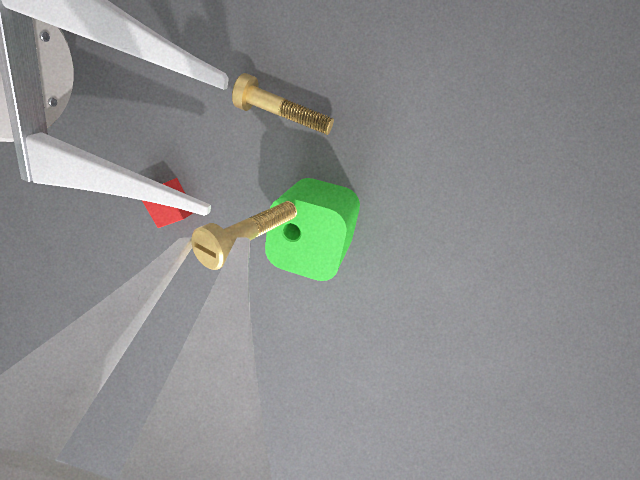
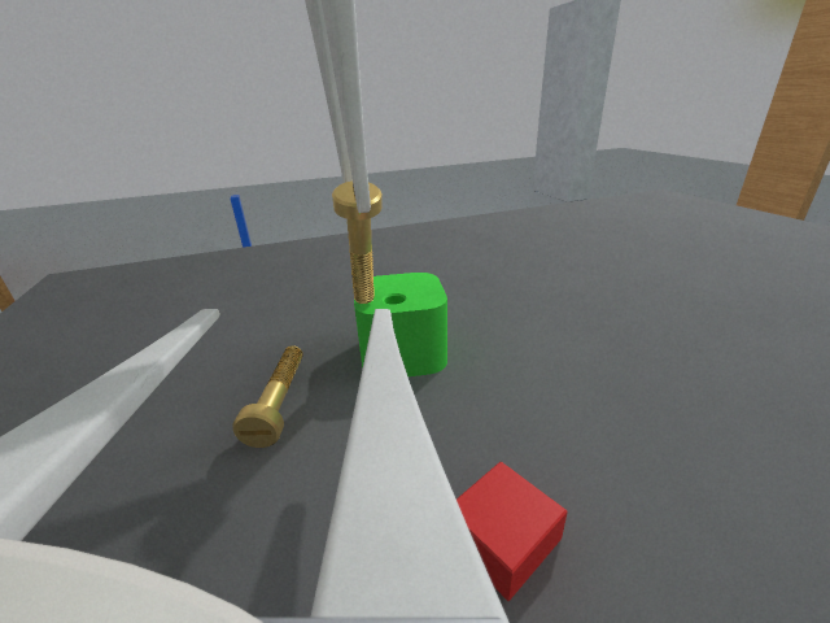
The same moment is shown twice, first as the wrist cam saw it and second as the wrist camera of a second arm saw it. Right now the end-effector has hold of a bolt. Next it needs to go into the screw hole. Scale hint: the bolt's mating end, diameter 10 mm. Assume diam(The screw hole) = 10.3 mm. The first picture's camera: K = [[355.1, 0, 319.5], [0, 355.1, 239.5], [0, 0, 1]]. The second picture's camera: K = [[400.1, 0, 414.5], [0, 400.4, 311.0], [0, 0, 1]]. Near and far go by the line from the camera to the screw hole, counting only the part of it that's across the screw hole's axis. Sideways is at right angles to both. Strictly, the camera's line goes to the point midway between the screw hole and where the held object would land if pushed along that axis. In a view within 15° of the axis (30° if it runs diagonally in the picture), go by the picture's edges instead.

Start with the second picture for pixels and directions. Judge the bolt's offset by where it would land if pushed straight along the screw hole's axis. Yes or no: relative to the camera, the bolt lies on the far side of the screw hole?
No

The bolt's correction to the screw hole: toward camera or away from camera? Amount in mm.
Away from camera, 1.8 mm.

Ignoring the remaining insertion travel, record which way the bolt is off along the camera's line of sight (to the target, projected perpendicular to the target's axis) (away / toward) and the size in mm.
Toward, 1.8 mm

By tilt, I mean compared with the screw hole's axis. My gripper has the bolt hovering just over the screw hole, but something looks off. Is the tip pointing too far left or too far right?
Too far left.

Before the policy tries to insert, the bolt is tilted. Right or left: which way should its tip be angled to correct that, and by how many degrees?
Right, 3 degrees

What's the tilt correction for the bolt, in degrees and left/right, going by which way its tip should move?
3° right

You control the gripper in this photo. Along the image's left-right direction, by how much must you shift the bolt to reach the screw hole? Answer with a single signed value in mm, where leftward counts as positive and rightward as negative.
-14.7 mm

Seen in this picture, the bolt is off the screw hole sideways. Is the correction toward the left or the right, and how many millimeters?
Toward the right, 14.7 mm

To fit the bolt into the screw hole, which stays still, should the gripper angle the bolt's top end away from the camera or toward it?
Angle the top end 17 degrees away from the camera.

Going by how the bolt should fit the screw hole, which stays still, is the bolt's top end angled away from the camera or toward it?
The top end is angled 17 degrees toward the camera.

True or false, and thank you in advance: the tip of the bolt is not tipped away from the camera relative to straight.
False
